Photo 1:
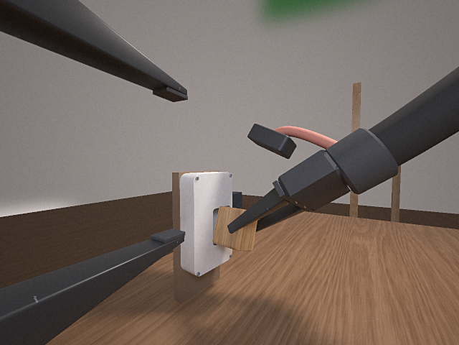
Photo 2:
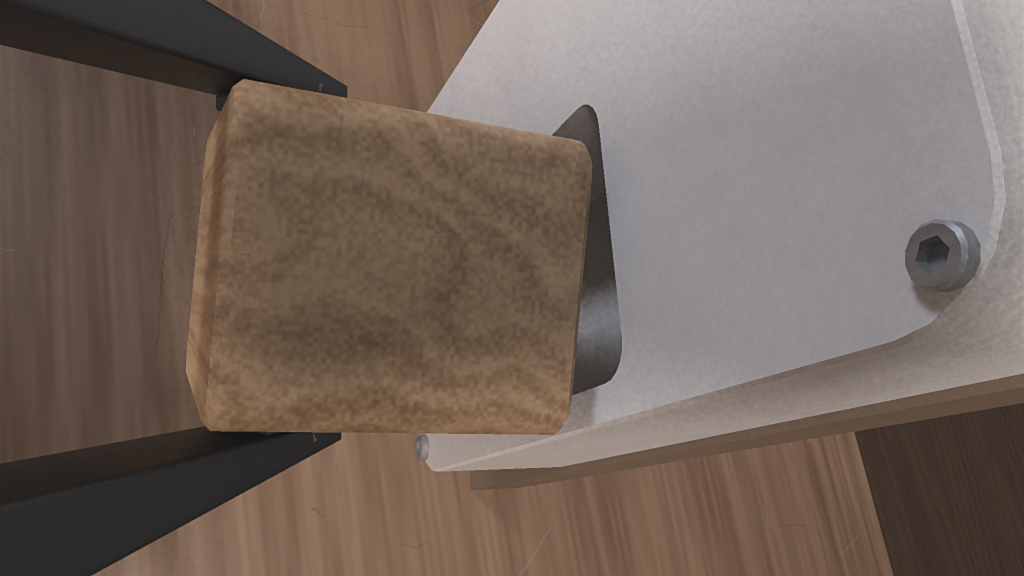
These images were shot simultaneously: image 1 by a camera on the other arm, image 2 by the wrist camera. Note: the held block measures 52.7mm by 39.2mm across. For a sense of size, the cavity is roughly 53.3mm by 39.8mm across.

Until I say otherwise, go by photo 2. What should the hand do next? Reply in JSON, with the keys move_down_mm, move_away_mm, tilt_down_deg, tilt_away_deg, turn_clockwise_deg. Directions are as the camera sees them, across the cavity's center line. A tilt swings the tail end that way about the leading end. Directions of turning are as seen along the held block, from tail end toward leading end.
{"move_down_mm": 0.0, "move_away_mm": 0.0, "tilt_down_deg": 2, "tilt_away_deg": 0, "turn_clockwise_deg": -18}
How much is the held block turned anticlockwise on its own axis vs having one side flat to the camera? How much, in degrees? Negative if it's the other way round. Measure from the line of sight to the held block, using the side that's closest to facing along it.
1
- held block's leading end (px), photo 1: (224, 225)
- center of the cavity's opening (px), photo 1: (222, 224)
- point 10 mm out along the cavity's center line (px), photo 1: (227, 225)
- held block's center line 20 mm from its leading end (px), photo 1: (234, 227)
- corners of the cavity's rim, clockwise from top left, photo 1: (212, 209), (230, 204), (230, 238), (213, 246)
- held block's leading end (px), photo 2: (503, 283)
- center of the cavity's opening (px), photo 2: (525, 284)
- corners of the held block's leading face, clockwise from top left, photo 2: (457, 180), (594, 144), (568, 433), (439, 379)
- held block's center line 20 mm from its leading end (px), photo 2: (379, 271)
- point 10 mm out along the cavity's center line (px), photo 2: (466, 281)
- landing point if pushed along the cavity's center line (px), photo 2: (525, 284)
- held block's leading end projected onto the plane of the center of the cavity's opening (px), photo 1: (222, 224)
